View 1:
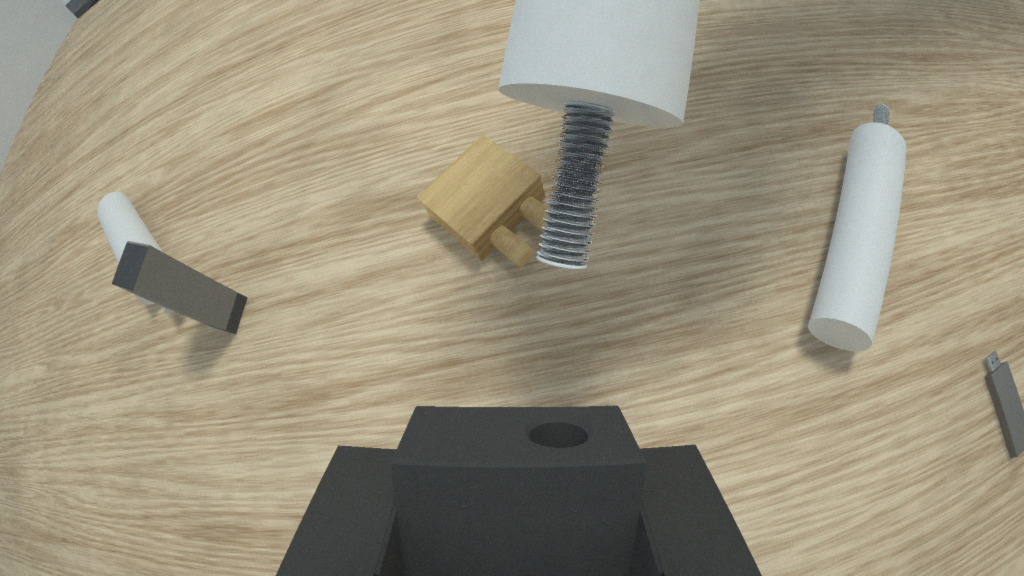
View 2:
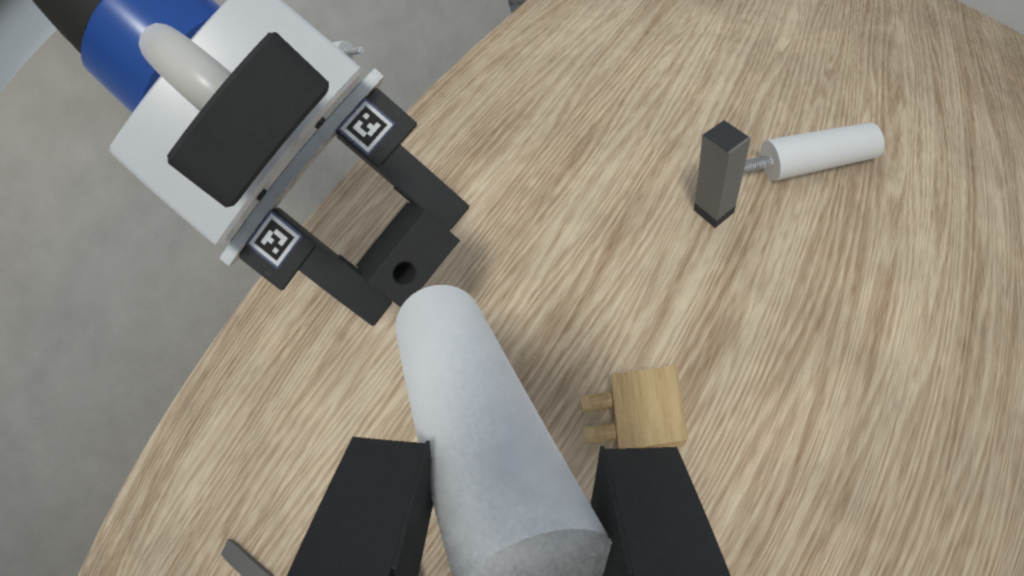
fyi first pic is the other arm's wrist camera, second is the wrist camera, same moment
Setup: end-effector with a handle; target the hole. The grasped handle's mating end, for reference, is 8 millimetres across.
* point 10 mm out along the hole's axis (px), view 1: (560, 373)
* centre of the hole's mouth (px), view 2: (404, 273)
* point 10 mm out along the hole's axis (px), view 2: (411, 280)

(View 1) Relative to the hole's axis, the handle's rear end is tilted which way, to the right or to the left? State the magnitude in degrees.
right, 10.0°

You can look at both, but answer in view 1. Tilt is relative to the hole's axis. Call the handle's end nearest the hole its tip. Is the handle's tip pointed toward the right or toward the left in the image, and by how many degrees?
Toward the left, 10.0°
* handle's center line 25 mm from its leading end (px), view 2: (439, 327)

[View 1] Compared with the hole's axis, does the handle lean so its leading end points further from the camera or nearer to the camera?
further

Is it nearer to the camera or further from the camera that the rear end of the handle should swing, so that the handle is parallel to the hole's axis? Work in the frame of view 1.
further

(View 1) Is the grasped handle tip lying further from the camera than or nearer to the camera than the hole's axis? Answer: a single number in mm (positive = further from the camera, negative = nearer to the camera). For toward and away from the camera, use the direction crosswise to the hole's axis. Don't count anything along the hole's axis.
3

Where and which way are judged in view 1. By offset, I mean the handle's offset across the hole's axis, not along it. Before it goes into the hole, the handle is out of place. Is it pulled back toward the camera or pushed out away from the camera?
Pushed out
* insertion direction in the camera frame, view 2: [-0.45, -0.27, 0.85]
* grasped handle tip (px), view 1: (561, 263)
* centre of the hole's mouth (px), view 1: (558, 431)
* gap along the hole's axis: 26 mm
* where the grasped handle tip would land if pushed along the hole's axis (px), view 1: (557, 423)
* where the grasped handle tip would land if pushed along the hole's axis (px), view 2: (409, 277)
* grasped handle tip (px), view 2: (429, 296)

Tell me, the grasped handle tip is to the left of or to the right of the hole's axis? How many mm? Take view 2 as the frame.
right, 2 mm

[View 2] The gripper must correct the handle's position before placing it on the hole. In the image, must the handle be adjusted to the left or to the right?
To the left

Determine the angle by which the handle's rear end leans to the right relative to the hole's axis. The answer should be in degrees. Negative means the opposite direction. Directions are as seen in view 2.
-9.6

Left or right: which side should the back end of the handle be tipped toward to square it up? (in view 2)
Right
